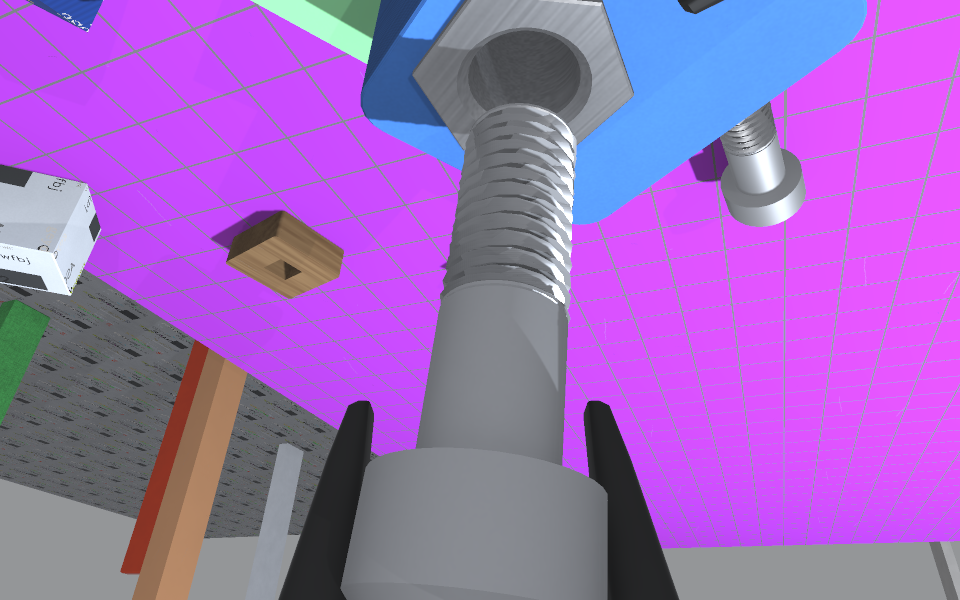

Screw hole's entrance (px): x=523, y=87
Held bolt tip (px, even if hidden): x=521, y=142
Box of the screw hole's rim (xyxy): [467, 37, 580, 129]
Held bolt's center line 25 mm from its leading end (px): x=509, y=254
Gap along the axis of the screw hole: 11.0 mm
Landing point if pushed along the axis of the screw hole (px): x=522, y=101
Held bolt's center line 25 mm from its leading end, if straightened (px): x=519, y=255
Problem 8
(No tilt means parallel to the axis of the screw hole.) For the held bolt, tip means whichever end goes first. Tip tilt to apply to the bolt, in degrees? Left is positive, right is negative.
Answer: +4°
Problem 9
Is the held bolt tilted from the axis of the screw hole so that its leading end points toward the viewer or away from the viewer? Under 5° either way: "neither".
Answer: neither
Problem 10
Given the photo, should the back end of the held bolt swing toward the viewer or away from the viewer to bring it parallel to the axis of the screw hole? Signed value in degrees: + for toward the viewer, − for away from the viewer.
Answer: 0
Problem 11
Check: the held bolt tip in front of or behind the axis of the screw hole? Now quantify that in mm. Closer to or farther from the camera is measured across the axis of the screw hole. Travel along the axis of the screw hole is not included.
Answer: 3.4 mm behind
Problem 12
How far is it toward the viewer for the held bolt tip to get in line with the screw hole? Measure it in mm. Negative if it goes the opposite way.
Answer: 3.4
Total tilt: 4°
